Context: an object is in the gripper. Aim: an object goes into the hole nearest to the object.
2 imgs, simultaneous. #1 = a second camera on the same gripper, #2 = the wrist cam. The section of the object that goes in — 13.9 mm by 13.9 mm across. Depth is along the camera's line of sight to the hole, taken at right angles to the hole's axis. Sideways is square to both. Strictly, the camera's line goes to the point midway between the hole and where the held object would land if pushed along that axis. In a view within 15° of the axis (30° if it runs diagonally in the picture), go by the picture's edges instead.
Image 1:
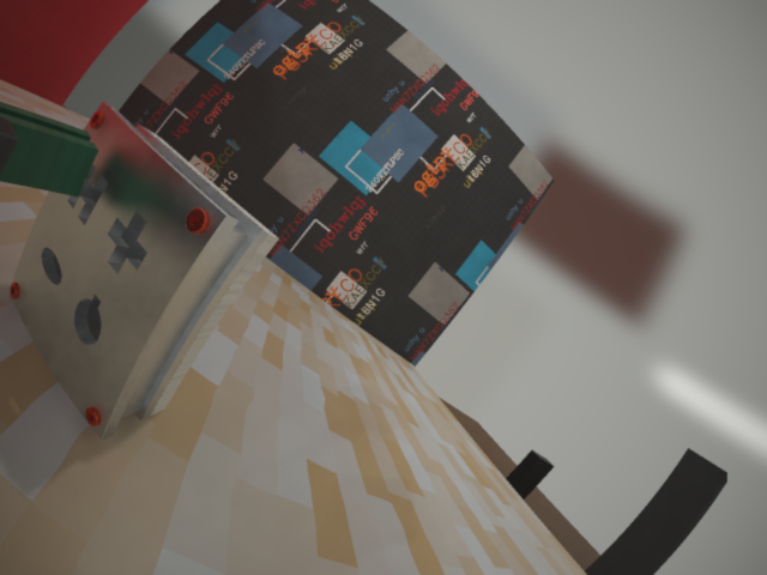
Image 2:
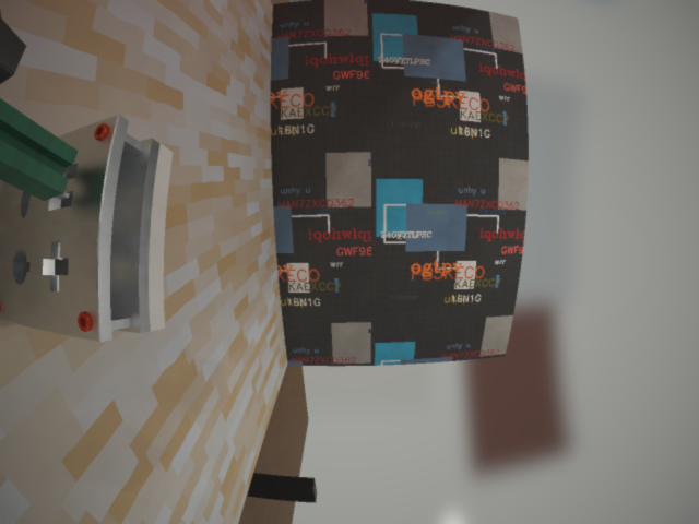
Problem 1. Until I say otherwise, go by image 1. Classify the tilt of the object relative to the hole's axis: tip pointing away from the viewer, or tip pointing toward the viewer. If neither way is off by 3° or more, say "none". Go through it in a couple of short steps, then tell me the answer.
Tip at (83, 163)
20 mm back along its center line: (22, 146)
If it were straight, that would be at (29, 140)
The difference has a component of 6.0 px away from the viewer
At about 1.45 px/mm, that's 6.0 / 1.45 = 4.1 mm
Its rear end leans asin(4.1 / 20) = 12° that way, so its tip points toward the viewer
Answer: toward
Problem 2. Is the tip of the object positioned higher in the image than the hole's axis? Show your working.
Tip at (83, 163), hole at (86, 192)
Gap along the axis ≈ 6.4 mm
Pushed straight in, it lands at (98, 169)
Its miss has a component of 25.1 px toward the top of the picture
Scale that way ≈ 3.53 px/mm
Offset = 25.1 / 3.53 = 7.1 mm
Answer: yes
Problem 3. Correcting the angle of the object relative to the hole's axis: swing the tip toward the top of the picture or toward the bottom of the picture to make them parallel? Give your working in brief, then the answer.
Tip at (83, 163)
20 mm back along its center line: (22, 146)
If it were straight, that would be at (29, 140)
The difference has a component of 7.3 px toward the bottom of the picture
At about 4.3 px/mm, that's 7.3 / 4.3 = 1.7 mm
Its rear end leans asin(1.7 / 20) = 5° that way, so its tip points toward the top of the picture
Answer: down
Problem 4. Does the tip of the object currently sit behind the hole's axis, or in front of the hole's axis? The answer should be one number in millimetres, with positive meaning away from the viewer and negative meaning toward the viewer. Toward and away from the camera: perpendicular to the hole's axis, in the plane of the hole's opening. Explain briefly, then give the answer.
Image 1: tip at (83, 163), hole at (86, 192)
Image 2: tip at (61, 176), hole at (62, 187)
Let g be the gap along the axis, d the offset away from image 1's camera, and s the offset downward in image 1
s ≈ -7.1 mm
In image 1 it looks 4.0 mm out along the axis: 0.8 g + 0.6 d + 0.02 s = 4.0
In image 2 it looks -2.8 mm across the axis (down is positive): -0.81 d + 0.59 s = -2.8
Solving: g = 6.5 mm, d = -1.7 mm
Answer: -1.7
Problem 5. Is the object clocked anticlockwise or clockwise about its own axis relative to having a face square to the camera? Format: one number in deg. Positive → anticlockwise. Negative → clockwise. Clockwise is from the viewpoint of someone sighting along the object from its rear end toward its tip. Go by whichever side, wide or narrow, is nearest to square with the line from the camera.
-19
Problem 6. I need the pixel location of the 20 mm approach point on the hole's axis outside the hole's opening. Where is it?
(35, 175)
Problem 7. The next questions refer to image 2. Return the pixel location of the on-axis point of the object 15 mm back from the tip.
(24, 155)
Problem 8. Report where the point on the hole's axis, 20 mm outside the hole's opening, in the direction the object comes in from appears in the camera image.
(16, 171)
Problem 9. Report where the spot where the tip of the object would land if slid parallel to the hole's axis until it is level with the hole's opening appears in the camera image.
(75, 182)
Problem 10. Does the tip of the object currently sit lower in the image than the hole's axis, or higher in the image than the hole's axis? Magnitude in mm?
2.9 mm higher
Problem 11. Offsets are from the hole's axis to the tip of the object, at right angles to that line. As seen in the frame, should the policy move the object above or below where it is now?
Below
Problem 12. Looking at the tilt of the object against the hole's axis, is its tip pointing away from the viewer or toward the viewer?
toward
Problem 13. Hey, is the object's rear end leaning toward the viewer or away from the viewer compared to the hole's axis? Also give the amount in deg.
11° away
